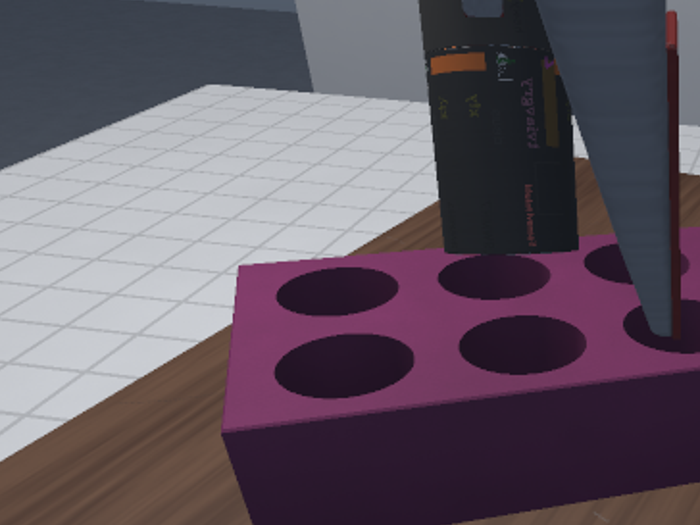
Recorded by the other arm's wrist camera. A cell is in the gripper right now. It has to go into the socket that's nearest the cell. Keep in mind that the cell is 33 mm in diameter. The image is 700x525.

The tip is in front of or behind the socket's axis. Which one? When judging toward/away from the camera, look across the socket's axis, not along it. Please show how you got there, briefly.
Tip at [512, 252], socket at [523, 343]
Gap along the axis ≈ 23.8 mm
Pushed straight in, it lands at [520, 339]
Its miss has a component of 4.5 px away from the viewer
Scale that way ≈ 1.76 px/mm
Offset = 4.5 / 1.76 = 2.6 mm
Final answer: behind
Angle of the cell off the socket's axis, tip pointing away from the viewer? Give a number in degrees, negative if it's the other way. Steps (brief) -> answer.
If it were straight, the cell would be seen about 68° from end-on
It's seen about 88° from end-on
Its top leans 88 - 68 = 20° away from the viewer, so its tip points toward the viewer
Final answer: -20
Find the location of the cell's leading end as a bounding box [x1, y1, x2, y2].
[444, 249, 578, 255]
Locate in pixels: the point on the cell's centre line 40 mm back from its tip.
[498, 72]
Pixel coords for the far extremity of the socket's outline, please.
[520, 315]
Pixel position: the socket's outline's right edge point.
[586, 340]
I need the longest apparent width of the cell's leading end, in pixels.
134 px
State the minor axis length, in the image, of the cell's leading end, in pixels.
6 px
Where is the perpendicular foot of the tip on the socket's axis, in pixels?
[516, 256]
